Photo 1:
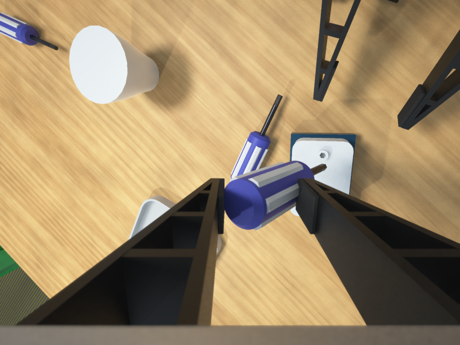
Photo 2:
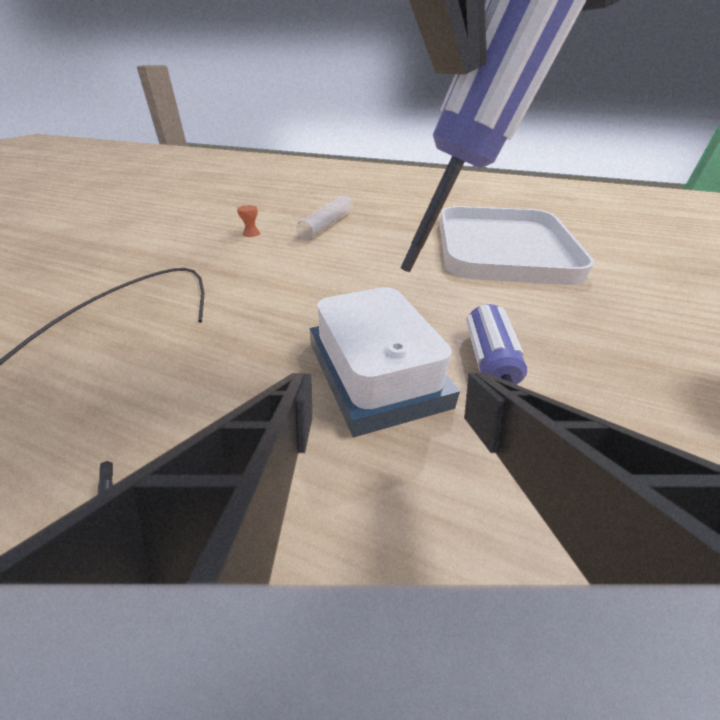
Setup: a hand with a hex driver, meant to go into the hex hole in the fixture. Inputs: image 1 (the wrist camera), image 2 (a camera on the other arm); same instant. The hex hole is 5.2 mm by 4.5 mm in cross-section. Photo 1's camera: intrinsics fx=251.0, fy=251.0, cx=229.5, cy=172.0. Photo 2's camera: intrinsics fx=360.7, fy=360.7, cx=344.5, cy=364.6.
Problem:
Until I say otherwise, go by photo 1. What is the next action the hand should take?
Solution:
Tilt the hex driver's tail end 21.6° right, pivoting on its leading end. Shift the hex driver 0.9 mm up in the image. Then guide it straight in.
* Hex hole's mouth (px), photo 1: x=322, y=155
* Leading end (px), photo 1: x=323, y=166
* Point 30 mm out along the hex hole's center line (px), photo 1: x=323, y=163
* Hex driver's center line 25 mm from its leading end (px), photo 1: x=309, y=173
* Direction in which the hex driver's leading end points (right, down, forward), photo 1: [0.64, -0.19, 0.74]
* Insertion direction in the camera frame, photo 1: [0.32, -0.25, 0.91]
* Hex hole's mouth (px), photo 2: x=397, y=346
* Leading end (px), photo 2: x=405, y=269
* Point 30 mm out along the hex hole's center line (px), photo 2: x=404, y=287
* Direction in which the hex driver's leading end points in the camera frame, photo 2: [-0.35, 0.77, 0.53]
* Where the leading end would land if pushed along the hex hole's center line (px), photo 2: x=396, y=345
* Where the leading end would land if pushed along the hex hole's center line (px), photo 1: x=322, y=156

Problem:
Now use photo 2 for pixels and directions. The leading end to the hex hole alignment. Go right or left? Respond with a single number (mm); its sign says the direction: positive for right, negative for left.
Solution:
+0.5

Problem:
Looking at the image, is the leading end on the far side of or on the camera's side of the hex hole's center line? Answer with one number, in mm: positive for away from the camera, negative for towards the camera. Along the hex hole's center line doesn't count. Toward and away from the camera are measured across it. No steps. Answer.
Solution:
+0.8
